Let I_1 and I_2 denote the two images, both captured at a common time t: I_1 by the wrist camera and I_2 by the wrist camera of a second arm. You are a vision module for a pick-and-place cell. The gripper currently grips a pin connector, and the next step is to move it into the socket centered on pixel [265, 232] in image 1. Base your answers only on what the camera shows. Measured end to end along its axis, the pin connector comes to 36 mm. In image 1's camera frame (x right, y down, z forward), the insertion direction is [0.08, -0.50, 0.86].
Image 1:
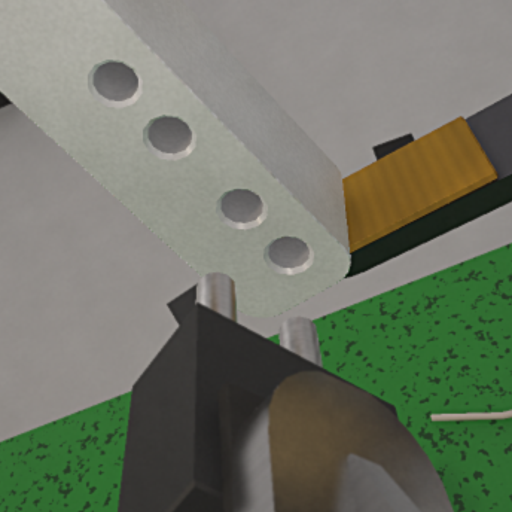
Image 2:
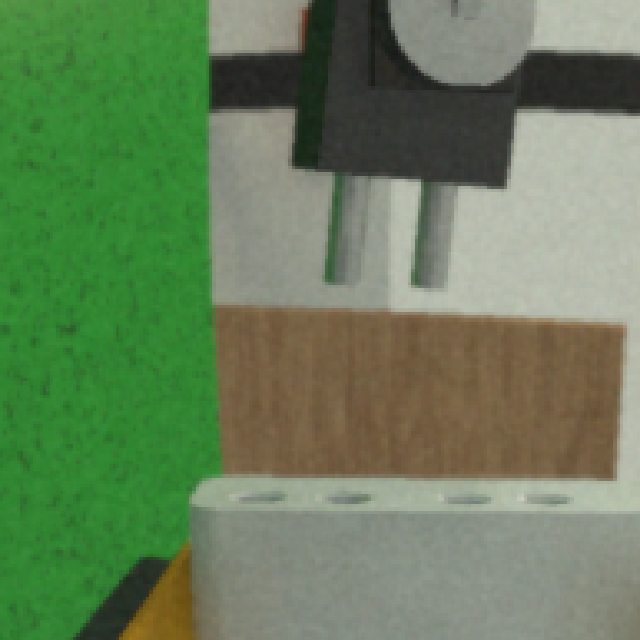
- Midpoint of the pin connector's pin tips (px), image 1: [257, 310]
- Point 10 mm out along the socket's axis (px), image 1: [264, 276]
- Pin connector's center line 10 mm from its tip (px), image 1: [262, 367]
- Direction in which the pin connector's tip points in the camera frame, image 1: [0.01, -0.38, 0.92]
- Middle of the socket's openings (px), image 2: [300, 496]
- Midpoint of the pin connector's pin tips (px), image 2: [385, 285]
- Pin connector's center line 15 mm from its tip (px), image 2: [398, 170]
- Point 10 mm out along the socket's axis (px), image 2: [301, 426]
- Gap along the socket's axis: 29.8 mm
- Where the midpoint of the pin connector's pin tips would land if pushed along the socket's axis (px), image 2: [378, 510]
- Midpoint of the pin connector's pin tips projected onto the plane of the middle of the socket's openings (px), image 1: [261, 166]
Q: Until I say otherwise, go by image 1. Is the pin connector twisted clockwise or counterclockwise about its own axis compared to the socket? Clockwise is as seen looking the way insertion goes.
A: Counterclockwise
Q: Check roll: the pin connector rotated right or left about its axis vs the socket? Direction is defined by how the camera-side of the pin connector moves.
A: Left
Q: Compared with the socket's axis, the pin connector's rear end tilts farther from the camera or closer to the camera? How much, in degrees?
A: 7° closer
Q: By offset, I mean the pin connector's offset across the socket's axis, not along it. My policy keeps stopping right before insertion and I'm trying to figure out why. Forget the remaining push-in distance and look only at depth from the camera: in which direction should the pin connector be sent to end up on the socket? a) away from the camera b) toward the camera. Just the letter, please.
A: a
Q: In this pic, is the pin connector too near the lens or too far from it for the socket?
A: Too near
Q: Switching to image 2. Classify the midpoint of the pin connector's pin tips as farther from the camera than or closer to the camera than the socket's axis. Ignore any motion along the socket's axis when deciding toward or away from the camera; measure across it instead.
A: Closer
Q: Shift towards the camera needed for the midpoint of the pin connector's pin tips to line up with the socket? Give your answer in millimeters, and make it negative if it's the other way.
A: -7.5
